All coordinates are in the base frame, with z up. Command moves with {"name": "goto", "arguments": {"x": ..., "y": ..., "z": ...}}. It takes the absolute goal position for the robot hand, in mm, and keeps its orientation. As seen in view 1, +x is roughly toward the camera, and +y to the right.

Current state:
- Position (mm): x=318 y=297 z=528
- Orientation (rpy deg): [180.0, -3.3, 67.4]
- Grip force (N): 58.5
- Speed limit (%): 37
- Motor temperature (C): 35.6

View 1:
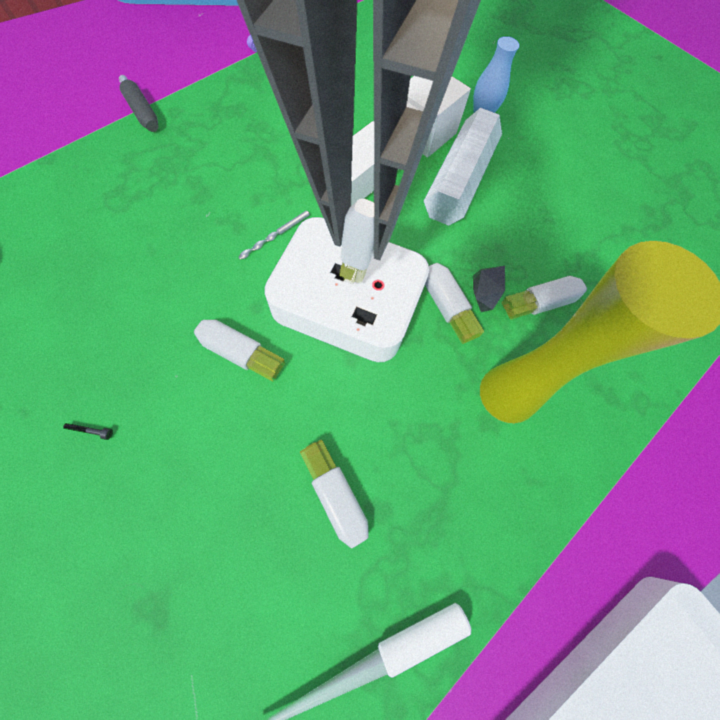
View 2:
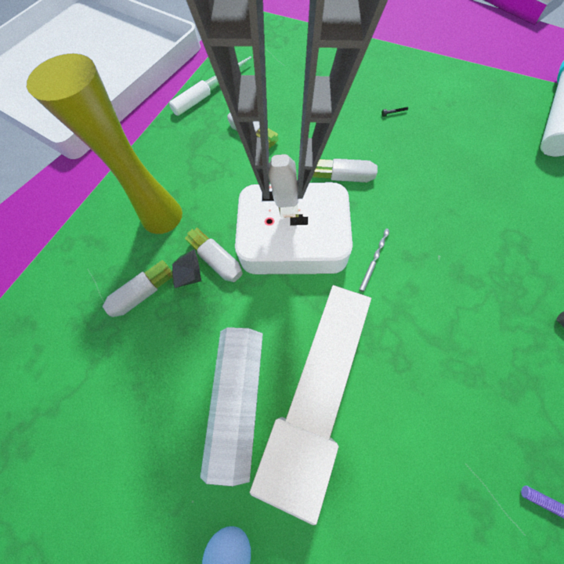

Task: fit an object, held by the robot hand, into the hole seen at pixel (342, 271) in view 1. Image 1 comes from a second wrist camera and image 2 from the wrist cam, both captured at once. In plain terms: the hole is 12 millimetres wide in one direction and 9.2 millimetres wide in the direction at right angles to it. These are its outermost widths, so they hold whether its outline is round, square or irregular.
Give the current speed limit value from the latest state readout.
37%

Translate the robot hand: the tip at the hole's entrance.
{"name": "goto", "arguments": {"x": 313, "y": 292, "z": 523}}
